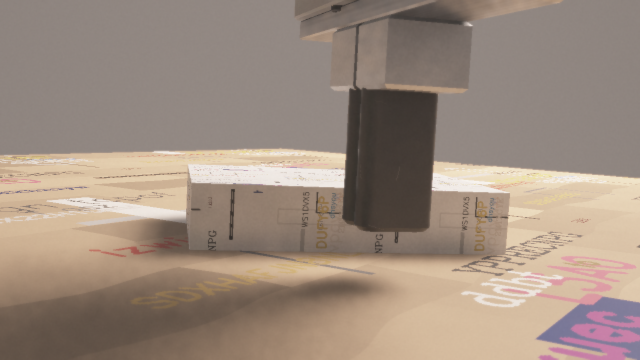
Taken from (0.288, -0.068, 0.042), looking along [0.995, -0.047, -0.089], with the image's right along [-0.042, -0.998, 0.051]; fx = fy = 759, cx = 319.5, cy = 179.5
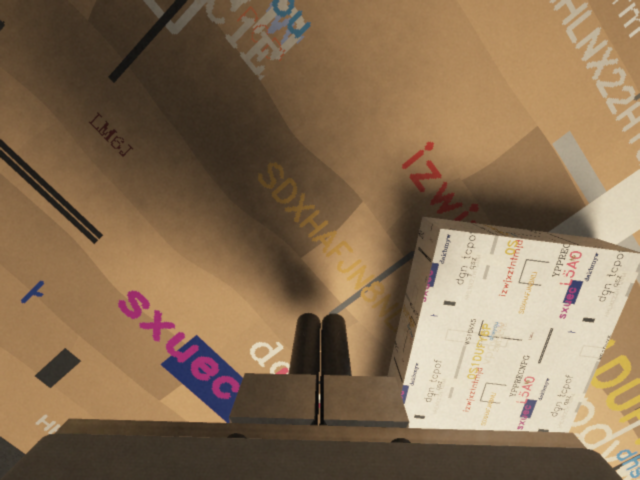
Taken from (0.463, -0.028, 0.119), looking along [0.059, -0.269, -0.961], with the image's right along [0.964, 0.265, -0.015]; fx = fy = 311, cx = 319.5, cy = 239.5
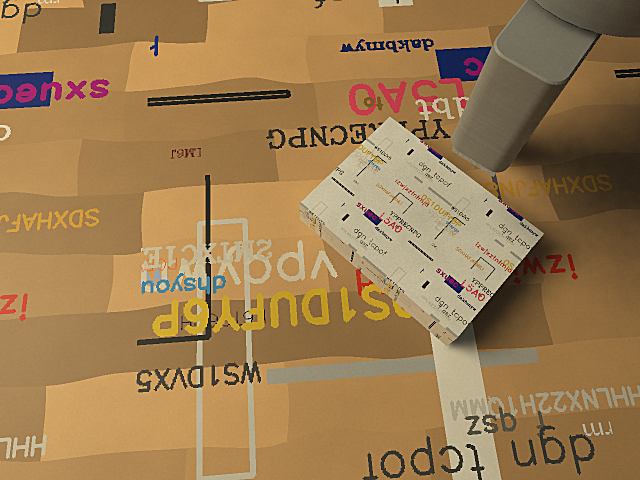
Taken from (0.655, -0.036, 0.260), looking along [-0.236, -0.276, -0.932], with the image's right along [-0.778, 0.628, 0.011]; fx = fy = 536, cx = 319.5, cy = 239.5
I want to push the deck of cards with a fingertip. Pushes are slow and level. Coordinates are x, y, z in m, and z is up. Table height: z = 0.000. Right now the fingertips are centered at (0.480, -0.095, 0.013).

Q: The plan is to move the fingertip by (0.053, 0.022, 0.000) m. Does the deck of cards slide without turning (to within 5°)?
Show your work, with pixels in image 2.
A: The push goes from (320, 334) to (469, 318).
In image 2, it goes mostly right.
The center of mass is at (488, 350). Projected to the push's height, it's at (493, 355).
The push's line passes above the center of mass.
Pushing right, above the center of mass, turns it clockwise.
Answer: No.
